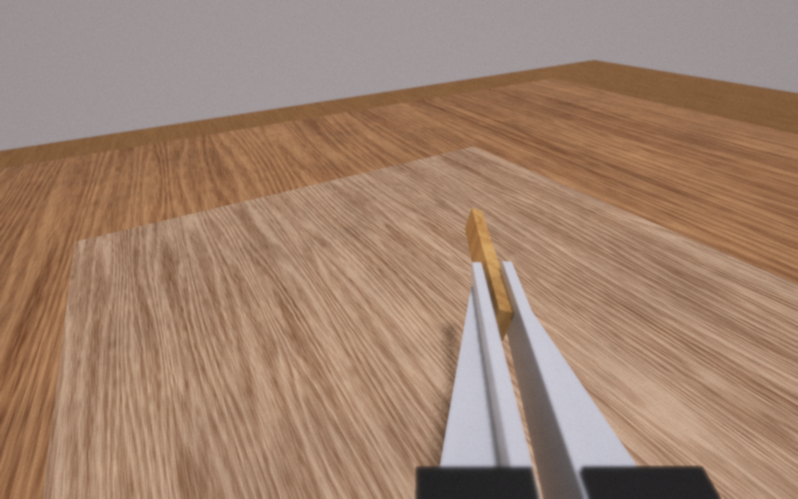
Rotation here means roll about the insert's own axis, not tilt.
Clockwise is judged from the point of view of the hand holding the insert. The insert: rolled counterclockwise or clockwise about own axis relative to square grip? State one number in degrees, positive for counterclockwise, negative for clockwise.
-17
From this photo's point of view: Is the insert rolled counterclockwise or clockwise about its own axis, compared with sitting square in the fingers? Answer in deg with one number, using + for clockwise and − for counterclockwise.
17
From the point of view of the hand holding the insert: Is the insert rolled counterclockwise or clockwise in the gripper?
clockwise
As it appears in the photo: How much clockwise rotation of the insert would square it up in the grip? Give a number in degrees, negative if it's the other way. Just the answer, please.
-17
